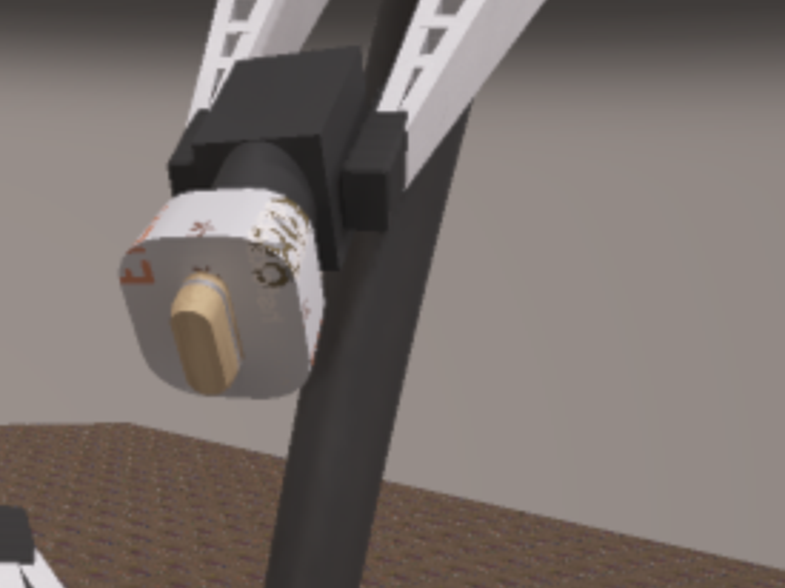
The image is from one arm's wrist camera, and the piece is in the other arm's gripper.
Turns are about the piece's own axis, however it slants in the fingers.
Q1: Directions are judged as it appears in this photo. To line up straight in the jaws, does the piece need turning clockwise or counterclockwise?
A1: Clockwise
